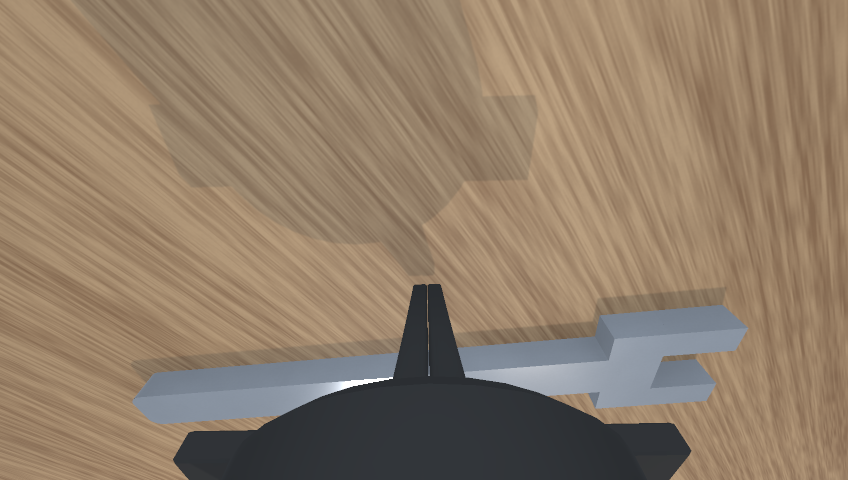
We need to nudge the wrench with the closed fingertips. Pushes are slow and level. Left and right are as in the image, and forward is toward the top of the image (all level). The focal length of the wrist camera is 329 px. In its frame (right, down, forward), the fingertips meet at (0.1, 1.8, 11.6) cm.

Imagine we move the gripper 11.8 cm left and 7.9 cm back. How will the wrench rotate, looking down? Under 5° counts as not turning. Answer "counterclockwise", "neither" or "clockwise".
counterclockwise
